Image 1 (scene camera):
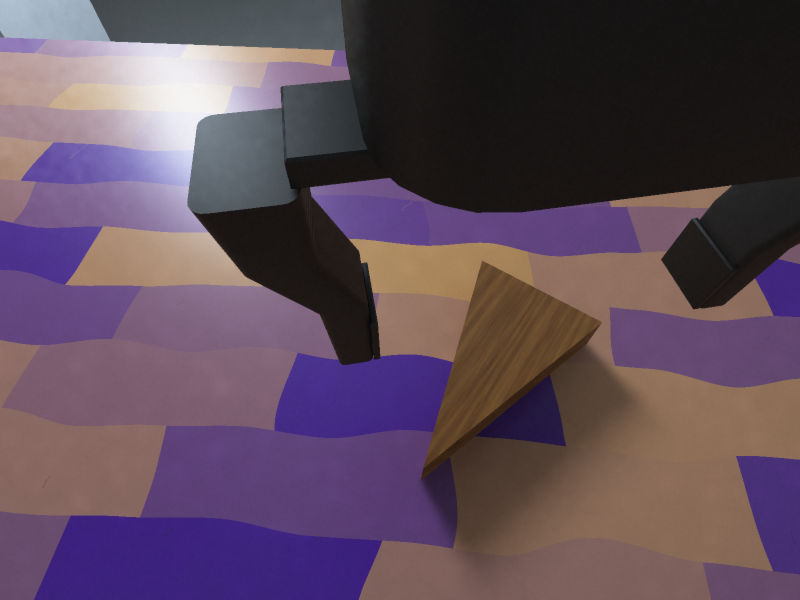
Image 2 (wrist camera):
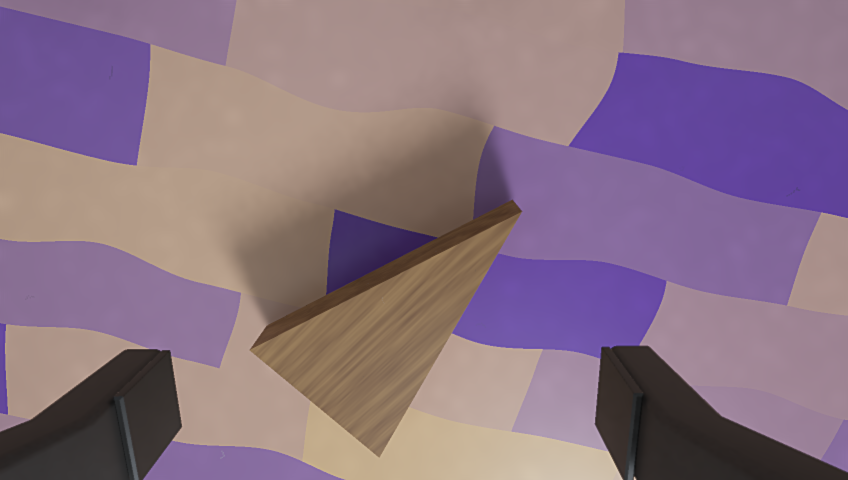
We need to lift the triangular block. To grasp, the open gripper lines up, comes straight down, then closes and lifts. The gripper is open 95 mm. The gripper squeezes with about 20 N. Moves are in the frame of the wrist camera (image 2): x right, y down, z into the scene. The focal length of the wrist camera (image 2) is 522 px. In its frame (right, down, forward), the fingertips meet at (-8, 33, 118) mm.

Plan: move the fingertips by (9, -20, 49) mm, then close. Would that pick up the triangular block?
Yes
